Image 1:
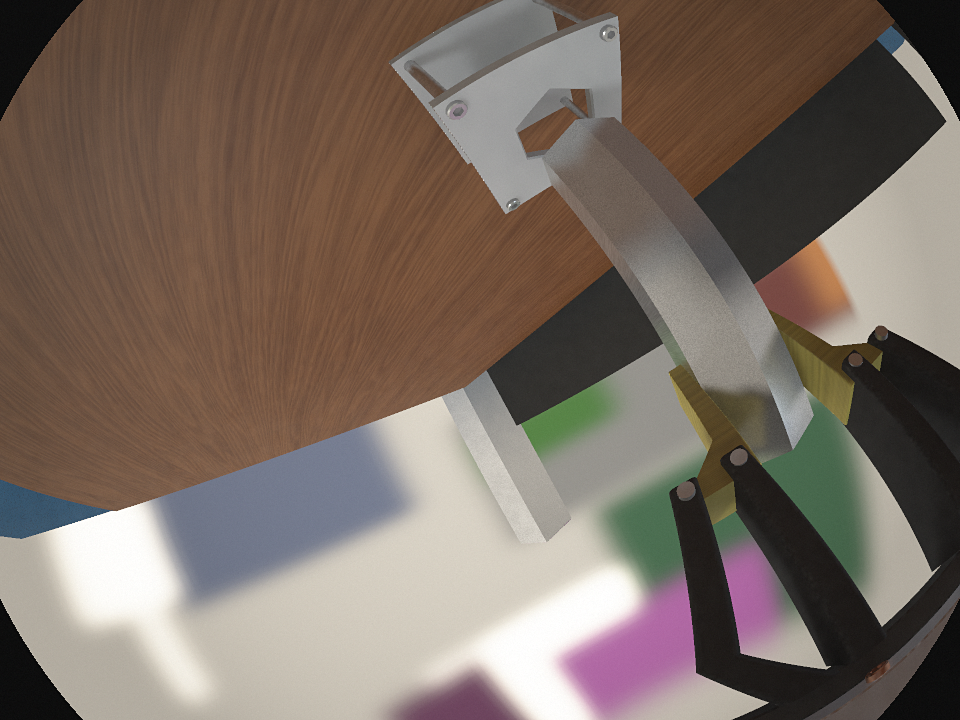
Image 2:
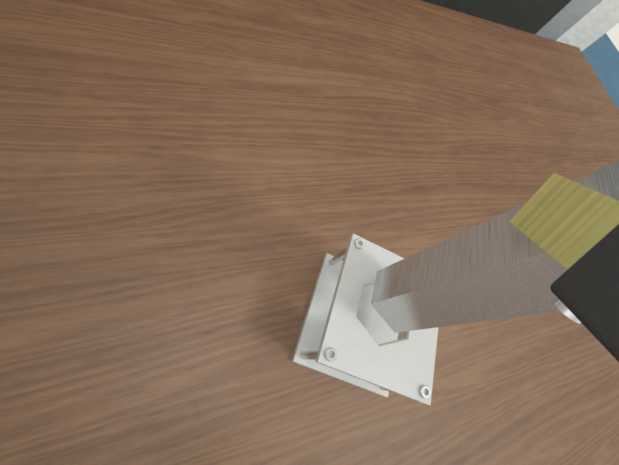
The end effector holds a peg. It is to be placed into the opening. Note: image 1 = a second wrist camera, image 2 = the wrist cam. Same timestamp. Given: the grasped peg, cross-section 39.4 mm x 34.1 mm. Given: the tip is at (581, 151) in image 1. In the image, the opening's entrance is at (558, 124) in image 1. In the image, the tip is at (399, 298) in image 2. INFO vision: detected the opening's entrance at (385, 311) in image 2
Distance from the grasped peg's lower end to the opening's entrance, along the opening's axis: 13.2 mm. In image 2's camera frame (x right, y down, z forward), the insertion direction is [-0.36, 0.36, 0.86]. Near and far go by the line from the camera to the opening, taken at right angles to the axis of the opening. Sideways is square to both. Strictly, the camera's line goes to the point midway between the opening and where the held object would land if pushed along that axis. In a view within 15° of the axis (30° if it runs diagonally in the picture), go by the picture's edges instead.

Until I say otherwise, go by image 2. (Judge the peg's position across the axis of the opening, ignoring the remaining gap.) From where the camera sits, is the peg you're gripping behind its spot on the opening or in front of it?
Behind

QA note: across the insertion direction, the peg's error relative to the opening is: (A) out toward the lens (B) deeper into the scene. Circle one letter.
B
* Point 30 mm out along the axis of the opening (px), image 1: (606, 172)
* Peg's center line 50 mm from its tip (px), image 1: (663, 247)
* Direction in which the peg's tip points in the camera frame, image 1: [-0.47, -0.86, 0.20]
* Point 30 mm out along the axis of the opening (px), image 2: (419, 303)
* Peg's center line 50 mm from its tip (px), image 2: (470, 277)
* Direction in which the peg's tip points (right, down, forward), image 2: [-0.36, 0.36, 0.86]
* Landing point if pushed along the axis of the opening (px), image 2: (386, 301)
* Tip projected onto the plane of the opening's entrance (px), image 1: (562, 132)

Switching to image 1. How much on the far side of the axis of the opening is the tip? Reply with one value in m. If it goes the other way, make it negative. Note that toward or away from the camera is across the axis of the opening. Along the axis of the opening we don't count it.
0.005

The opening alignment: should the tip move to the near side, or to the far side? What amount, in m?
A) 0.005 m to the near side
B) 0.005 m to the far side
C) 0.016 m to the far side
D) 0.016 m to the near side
A
